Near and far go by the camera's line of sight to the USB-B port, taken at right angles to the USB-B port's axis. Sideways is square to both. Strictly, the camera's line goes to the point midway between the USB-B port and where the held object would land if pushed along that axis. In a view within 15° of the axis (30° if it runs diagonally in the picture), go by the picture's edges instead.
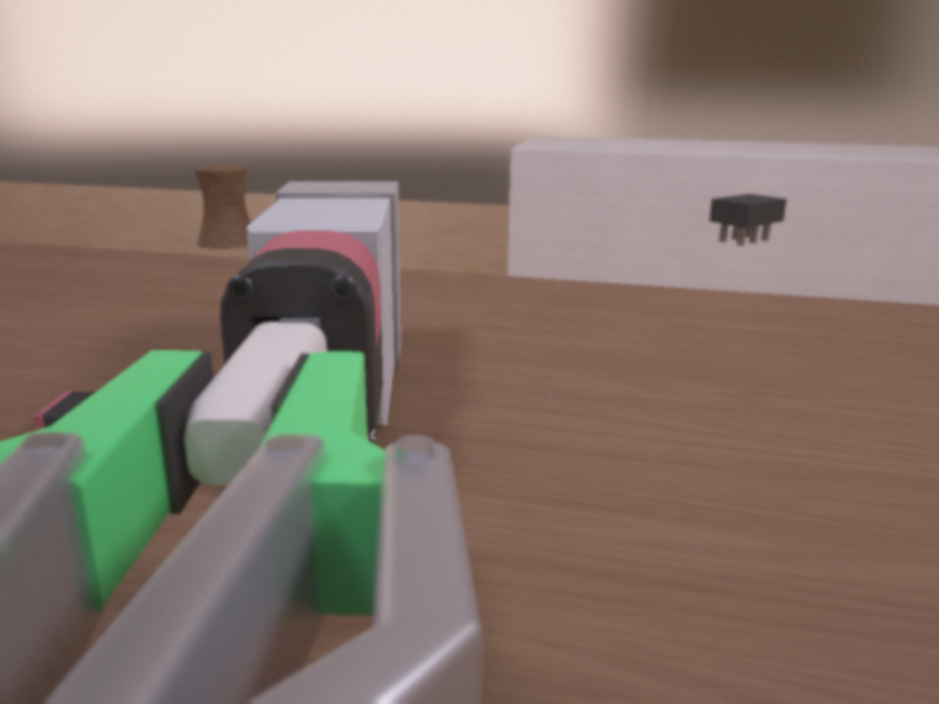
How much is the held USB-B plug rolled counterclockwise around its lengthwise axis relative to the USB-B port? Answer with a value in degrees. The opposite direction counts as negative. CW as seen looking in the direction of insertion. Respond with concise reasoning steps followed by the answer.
Across its leading end, its midline runs from (283, 334) to (320, 334)
Matched to the USB-B port, that would run from (283, 334) to (320, 334)
So it's rolled about 0°
Final answer: 0
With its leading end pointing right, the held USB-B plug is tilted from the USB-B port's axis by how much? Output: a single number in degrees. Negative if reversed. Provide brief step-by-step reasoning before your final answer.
Leading end at (302, 334)
50 mm back along its center line: (235, 440)
If it were straight, that would be at (250, 440)
The difference has a component of 13.4 px left
At about 6.76 px/mm, that's 13.4 / 6.76 = 2.0 mm
Its rear end leans asin(2.0 / 50) = 2° that way, so its leading end points right
Final answer: +2
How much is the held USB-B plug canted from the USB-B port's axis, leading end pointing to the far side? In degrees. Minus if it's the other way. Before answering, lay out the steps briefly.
Leading end at (302, 334)
50 mm back along its center line: (235, 440)
If it were straight, that would be at (250, 440)
The difference has a component of 7.1 px to the far side
At about 5.92 px/mm, that's 7.1 / 5.92 = 1.2 mm
Its rear end leans asin(1.2 / 50) = 1° that way, so its leading end points to the near side
Final answer: -1
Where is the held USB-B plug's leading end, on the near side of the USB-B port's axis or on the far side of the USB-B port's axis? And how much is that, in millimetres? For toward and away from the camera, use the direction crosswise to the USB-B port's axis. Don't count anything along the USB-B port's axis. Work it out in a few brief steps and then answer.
Leading end at (302, 334), USB-B port at (274, 334)
Gap along the axis ≈ 0.3 mm
Pushed straight in, it lands at (302, 333)
Its miss has a component of 13.2 px to the near side
Scale that way ≈ 4.41 px/mm
Offset = 13.2 / 4.41 = 3.0 mm
Final answer: near side, 3.0 mm
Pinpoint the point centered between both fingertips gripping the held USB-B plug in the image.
(260, 402)
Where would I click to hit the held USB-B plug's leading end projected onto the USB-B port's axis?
(274, 335)
